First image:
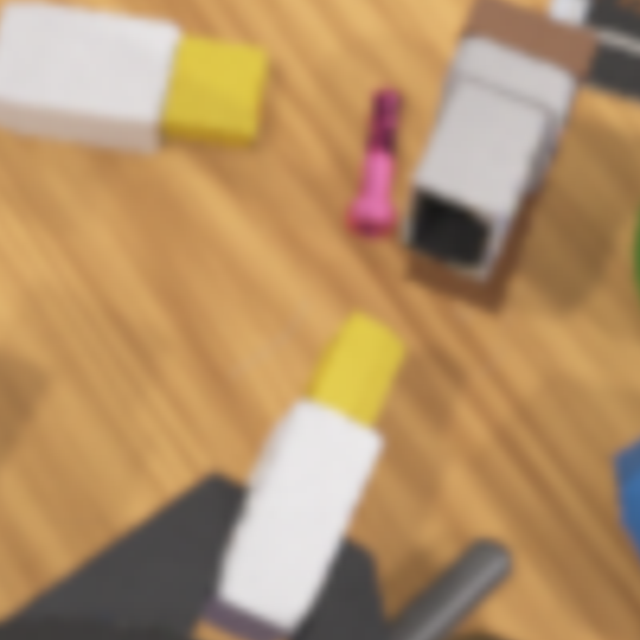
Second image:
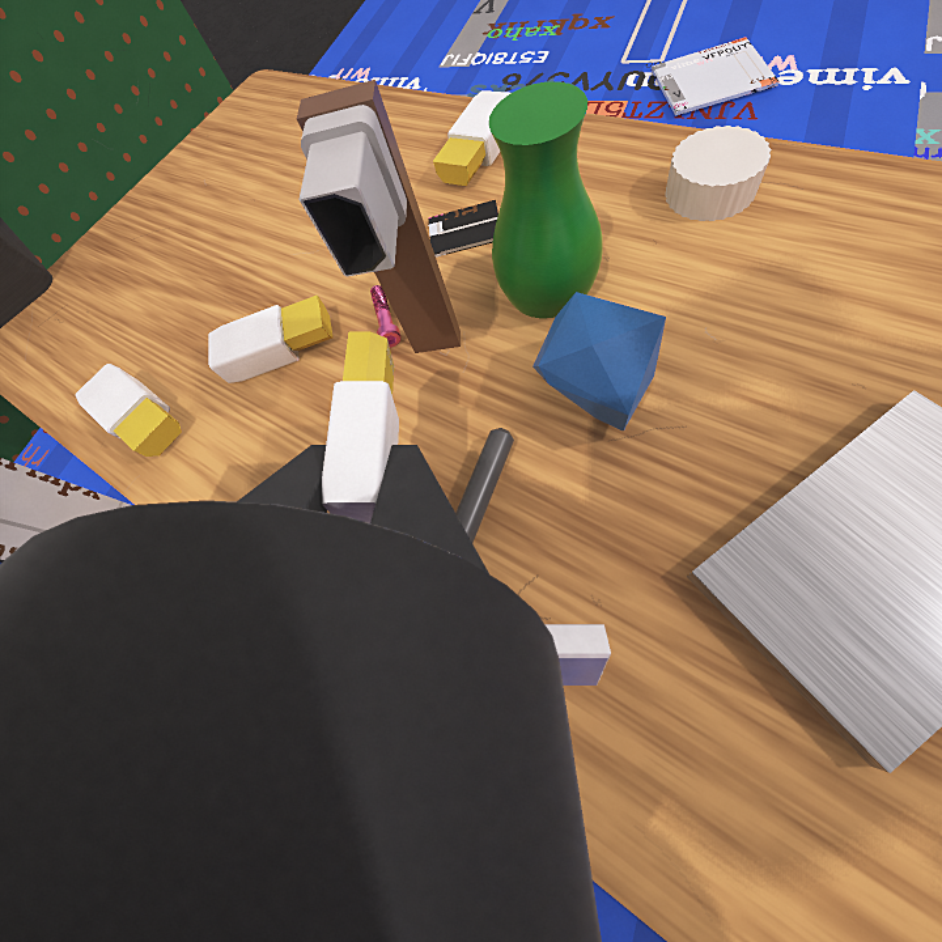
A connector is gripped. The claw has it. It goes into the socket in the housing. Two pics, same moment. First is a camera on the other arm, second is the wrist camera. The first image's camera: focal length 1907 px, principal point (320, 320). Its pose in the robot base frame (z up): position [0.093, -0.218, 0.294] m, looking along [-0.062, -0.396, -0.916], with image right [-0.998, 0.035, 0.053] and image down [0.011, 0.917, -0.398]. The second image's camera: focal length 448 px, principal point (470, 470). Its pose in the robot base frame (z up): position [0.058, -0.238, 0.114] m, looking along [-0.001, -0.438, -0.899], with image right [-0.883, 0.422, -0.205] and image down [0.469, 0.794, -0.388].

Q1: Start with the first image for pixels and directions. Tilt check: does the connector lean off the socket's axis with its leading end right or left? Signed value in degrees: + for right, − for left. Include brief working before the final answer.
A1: Leading end at (367, 342)
30 mm back along its center line: (293, 508)
If it were straight, that would be at (293, 508)
The difference has a component of 0.0 px right
At about 6.56 px/mm, that's 0.0 / 6.56 = 0.0 mm
Its rear end leans asin(0.0 / 30) = 0° that way
Answer: 0

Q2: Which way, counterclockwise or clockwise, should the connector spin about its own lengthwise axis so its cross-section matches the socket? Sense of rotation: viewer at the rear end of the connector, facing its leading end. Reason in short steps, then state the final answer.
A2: Across its leading end, its midline runs from (339, 328) to (395, 357)
Matched to the socket, that would run from (338, 330) to (396, 354)
So it's rolled about 12° clockwise
Answer: Counterclockwise

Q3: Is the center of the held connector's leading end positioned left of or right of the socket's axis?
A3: Left

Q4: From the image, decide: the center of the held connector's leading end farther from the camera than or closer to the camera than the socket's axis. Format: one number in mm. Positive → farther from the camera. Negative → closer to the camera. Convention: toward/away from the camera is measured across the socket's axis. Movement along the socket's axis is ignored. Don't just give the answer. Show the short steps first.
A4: The first image: leading end at (367, 342), socket at (449, 232)
The second image: leading end at (373, 352), socket at (350, 236)
Let g be the gap along the axis, d the offset away from the first image's camera, and s the offset to the right in the first image
s ≈ -4.5 mm
In the first image it looks 21.1 mm out along the axis: 0.89 g + 0.45 d = 21.1
In the second image it looks 10.6 mm across the axis (right is positive): 0.46 d + 0.89 s = 10.6
Solving: g = 7.7 mm, d = 31.8 mm
Answer: 31.8
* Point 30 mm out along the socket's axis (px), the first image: (370, 410)
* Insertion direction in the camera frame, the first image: [0.39, -0.84, 0.39]
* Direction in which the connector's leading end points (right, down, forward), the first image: [0.39, -0.84, 0.39]
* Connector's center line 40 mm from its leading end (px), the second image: (362, 479)
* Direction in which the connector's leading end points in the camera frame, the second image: [-0.01, -0.92, 0.40]
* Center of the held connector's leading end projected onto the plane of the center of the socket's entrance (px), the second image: (375, 331)
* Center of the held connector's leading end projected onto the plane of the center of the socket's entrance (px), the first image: (385, 303)
